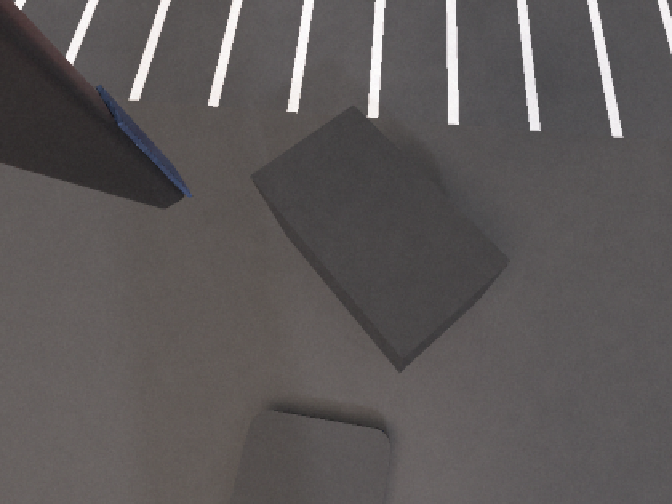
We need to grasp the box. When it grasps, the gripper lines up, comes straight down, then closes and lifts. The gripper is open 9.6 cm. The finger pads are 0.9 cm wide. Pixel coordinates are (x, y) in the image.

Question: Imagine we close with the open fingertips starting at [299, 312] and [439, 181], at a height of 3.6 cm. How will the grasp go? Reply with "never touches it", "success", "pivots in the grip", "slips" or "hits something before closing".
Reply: success
